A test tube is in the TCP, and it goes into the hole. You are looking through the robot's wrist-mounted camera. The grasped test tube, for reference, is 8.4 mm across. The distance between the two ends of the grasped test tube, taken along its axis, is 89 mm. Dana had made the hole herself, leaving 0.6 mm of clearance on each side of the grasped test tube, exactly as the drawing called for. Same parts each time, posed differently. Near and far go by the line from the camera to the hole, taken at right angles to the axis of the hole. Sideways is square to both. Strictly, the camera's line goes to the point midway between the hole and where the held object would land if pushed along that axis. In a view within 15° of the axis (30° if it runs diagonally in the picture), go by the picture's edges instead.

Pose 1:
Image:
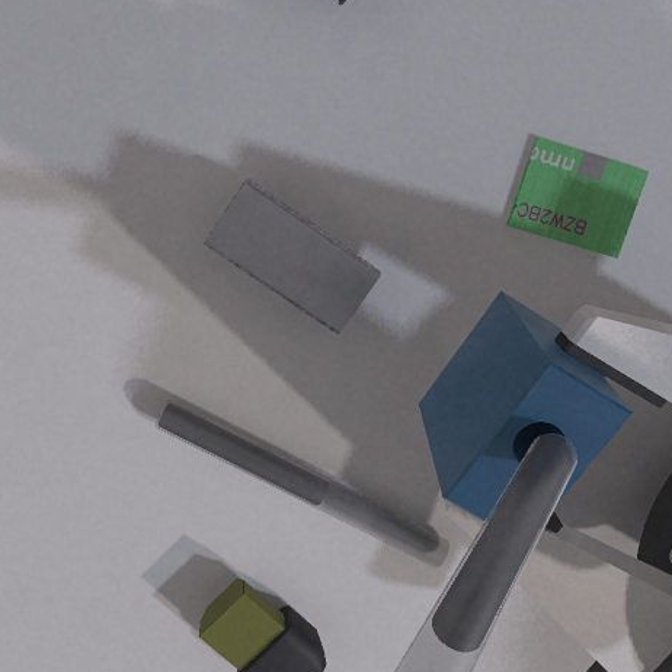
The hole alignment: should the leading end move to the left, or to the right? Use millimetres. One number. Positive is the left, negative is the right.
+2.0
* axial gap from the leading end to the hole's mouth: 2.5 mm

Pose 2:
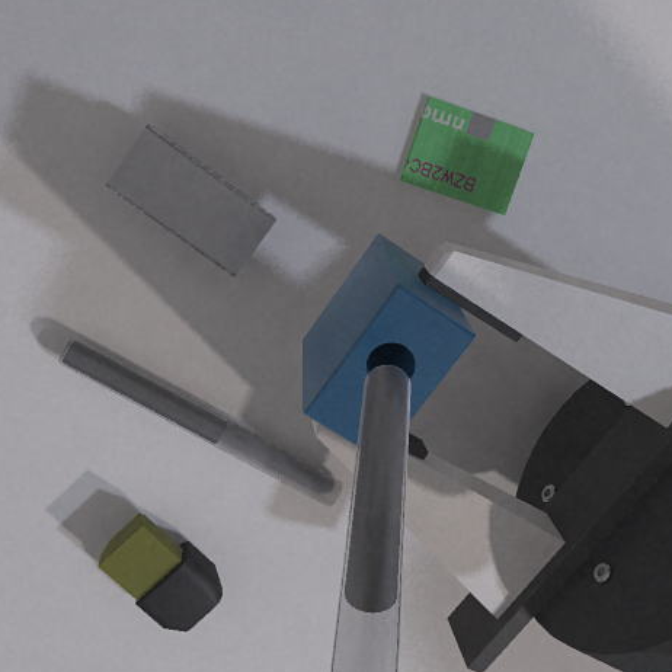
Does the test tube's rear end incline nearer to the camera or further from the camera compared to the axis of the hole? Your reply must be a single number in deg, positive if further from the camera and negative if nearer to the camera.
+11
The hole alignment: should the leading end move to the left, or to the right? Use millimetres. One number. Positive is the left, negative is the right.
-1.3
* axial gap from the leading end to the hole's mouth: 12.1 mm

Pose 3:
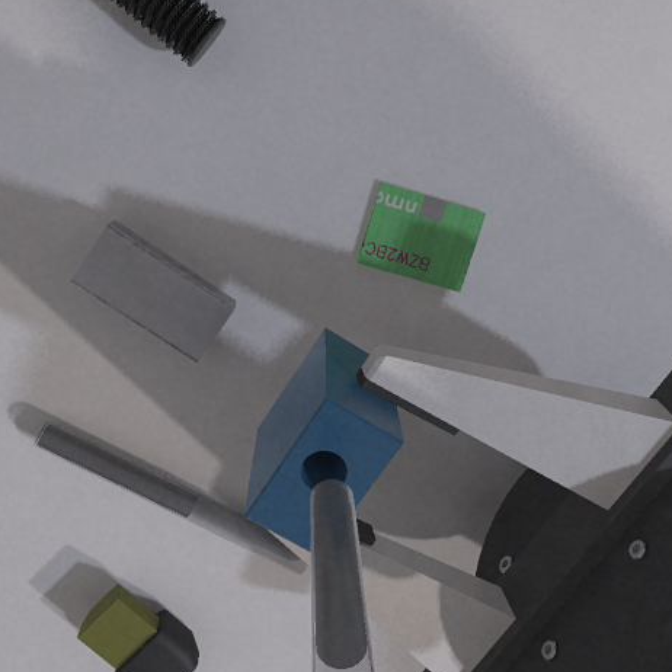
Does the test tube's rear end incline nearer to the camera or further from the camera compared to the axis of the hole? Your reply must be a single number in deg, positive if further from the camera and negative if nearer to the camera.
-5
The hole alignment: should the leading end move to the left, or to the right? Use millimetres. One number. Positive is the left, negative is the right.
+1.5
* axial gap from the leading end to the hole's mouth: 11.5 mm

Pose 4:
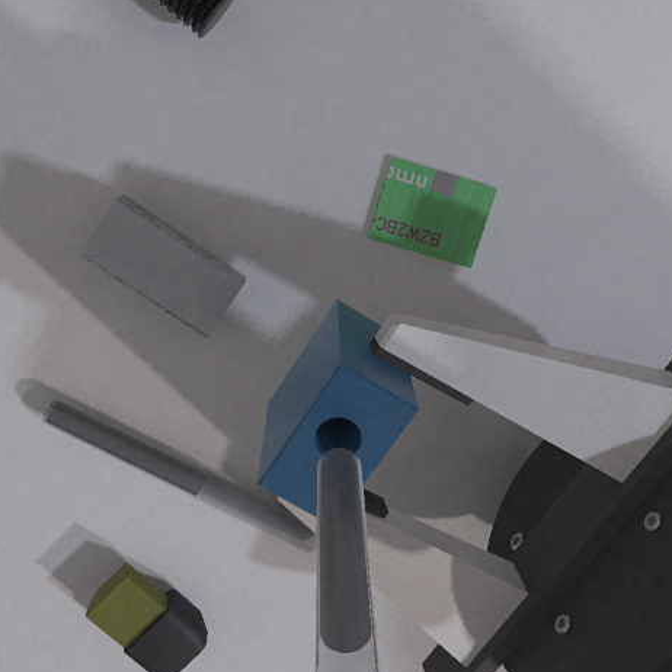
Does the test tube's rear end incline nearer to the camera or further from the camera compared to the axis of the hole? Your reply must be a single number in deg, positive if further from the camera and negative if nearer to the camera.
0
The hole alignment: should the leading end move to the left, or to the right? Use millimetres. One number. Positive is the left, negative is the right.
0.0
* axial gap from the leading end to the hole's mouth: 11.8 mm
